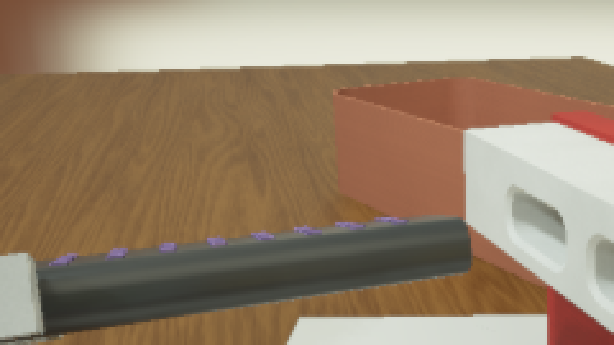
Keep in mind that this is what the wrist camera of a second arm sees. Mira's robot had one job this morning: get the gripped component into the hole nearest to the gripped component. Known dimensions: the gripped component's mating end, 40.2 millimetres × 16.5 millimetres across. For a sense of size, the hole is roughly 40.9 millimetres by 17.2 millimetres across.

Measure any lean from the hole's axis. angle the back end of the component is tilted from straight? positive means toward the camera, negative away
-2°

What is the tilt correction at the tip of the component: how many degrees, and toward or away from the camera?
2° away from the camera

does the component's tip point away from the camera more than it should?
no
